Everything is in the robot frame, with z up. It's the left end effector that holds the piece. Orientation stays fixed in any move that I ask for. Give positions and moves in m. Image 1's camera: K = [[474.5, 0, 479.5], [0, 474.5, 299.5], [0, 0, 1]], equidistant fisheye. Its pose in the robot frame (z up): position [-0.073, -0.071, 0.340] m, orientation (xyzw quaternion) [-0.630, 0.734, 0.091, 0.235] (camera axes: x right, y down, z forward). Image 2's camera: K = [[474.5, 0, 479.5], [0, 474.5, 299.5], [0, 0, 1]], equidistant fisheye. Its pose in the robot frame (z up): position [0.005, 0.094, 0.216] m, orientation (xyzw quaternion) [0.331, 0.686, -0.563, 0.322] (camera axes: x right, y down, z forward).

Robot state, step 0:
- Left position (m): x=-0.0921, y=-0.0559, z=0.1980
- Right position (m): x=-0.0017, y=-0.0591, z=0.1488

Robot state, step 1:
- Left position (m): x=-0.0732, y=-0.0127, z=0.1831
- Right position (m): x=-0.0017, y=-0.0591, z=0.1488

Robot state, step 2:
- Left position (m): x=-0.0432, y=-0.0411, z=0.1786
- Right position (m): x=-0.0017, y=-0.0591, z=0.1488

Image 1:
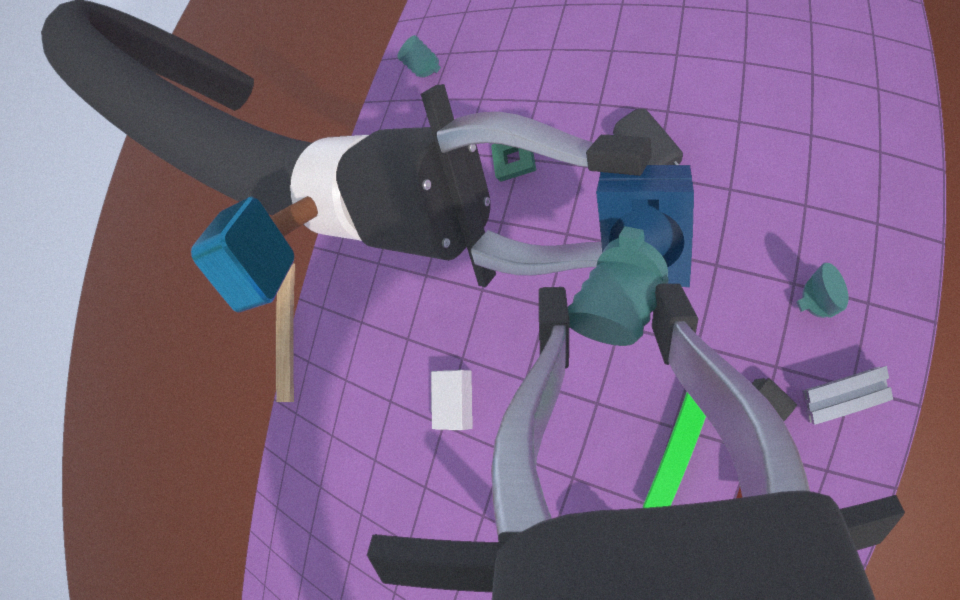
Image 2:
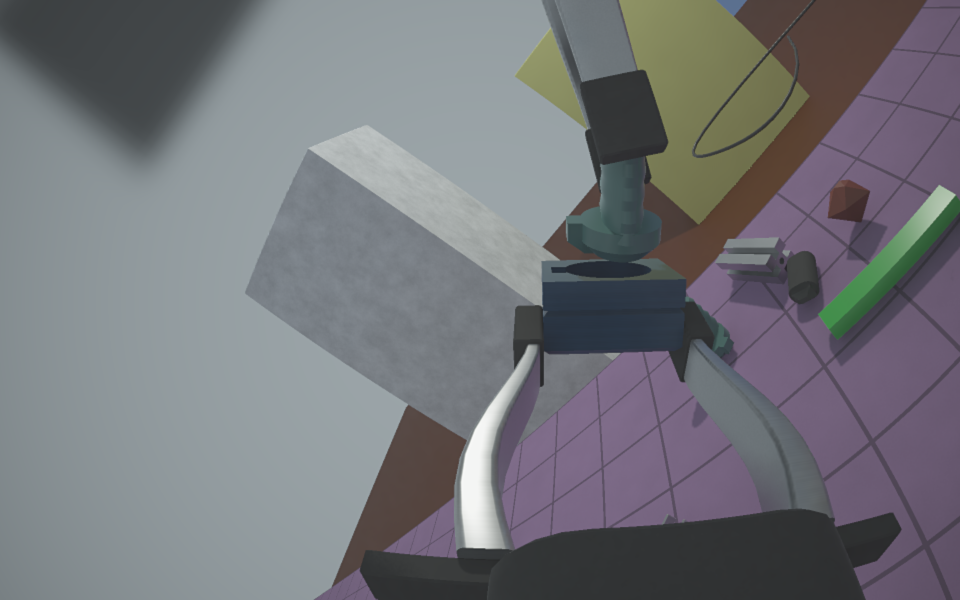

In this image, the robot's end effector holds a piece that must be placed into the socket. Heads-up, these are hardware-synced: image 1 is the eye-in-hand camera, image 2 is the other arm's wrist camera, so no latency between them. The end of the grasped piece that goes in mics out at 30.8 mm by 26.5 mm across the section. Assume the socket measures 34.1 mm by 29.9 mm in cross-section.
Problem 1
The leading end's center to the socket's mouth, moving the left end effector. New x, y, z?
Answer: x=-0.0365, y=-0.0453, z=0.1769
